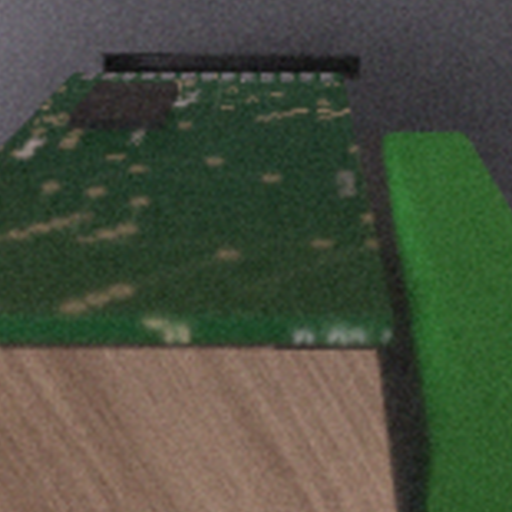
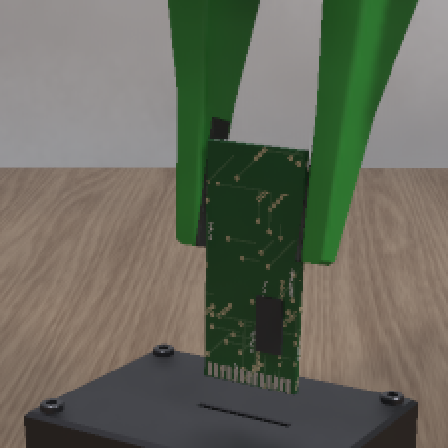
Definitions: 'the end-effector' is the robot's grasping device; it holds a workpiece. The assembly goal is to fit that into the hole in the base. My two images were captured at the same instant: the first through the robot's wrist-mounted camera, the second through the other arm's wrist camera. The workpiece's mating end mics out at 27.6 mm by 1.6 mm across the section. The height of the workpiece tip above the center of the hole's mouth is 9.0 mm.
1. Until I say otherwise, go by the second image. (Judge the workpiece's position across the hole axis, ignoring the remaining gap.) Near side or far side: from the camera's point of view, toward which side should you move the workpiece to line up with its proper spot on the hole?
Far side
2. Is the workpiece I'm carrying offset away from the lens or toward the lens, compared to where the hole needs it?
It's offset toward the lens.
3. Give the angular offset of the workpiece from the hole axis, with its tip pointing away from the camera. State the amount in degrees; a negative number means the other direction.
-2
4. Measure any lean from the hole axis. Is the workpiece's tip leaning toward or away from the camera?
It's leaning toward the camera.
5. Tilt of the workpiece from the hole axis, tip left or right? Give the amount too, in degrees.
2 degrees left
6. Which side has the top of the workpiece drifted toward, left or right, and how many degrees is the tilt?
Right, 2°
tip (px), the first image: [207, 79]
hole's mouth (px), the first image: [230, 66]
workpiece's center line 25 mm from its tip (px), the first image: [184, 143]
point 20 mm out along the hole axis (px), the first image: [221, 98]
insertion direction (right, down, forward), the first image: [0.00, -0.25, 0.97]
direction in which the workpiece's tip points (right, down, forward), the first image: [0.01, -0.29, 0.96]
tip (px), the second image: [250, 384]
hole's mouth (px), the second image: [244, 414]
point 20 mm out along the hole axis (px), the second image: [243, 343]
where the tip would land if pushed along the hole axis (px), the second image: [250, 416]
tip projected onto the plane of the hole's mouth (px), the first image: [212, 66]
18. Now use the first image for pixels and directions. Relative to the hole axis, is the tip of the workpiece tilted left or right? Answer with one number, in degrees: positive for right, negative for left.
0
